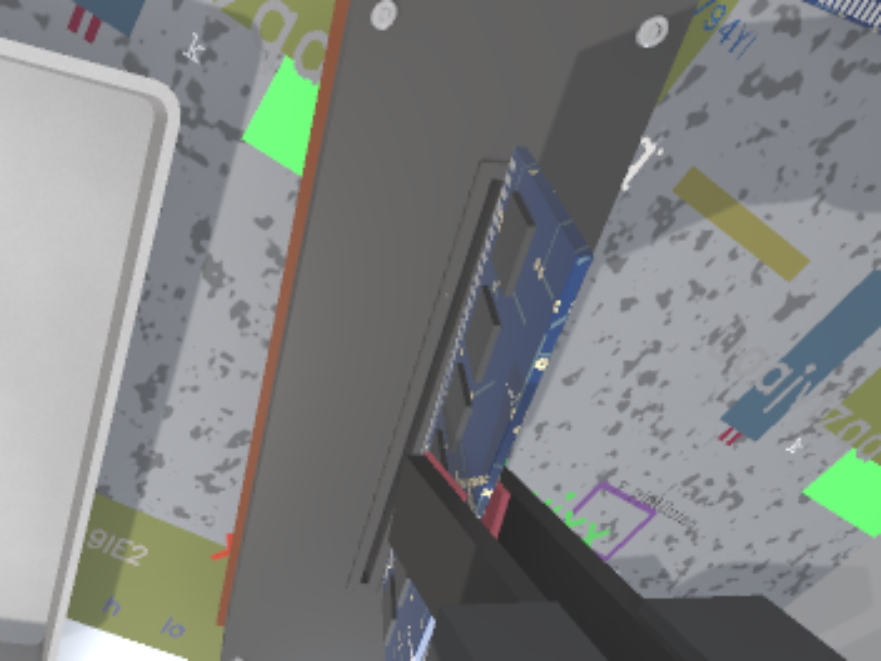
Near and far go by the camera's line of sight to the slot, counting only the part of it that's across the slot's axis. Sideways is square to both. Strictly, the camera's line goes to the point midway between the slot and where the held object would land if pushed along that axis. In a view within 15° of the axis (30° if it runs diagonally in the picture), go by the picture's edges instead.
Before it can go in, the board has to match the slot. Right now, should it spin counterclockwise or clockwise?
clockwise
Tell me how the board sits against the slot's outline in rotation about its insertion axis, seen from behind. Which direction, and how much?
Counterclockwise, 5 degrees
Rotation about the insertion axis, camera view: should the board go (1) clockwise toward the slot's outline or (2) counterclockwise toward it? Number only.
1
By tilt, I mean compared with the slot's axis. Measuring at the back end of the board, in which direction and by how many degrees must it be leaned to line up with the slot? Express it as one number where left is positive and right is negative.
-9°
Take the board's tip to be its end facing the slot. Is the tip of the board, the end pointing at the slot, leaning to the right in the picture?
Yes
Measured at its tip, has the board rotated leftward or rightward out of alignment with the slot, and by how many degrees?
Rightward, 9°
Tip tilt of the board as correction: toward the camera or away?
As correction, the tip should be tilted 11° away from the camera.
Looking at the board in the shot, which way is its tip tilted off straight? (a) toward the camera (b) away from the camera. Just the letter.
a
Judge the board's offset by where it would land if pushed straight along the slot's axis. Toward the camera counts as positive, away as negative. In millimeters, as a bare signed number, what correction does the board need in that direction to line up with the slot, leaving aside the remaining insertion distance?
-8
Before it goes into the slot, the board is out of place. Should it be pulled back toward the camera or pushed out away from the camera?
Pushed out
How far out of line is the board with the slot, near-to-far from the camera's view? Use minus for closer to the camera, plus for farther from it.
-8 mm
